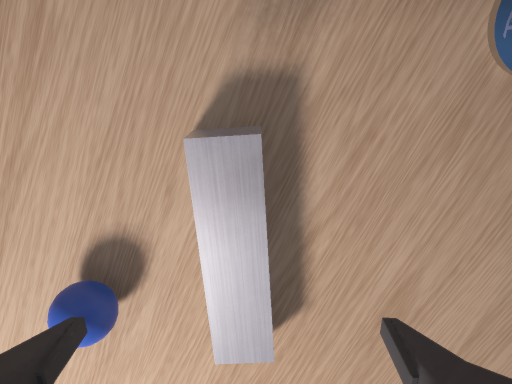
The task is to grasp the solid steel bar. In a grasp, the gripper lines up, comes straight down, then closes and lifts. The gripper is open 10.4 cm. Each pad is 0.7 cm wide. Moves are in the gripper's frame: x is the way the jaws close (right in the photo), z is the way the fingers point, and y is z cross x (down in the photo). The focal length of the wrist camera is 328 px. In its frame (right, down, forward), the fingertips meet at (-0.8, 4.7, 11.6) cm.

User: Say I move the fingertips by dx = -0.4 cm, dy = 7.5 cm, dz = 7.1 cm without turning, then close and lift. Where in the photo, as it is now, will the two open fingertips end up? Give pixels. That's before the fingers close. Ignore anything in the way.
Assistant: (157, 337) and (321, 338)

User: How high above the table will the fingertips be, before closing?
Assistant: 0.6 cm

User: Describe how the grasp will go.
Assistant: It swings in the fingers, since they grip too far from its center of mass.

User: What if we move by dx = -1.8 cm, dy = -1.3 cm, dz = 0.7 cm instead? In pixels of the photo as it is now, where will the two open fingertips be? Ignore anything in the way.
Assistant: (40, 280) and (326, 280)
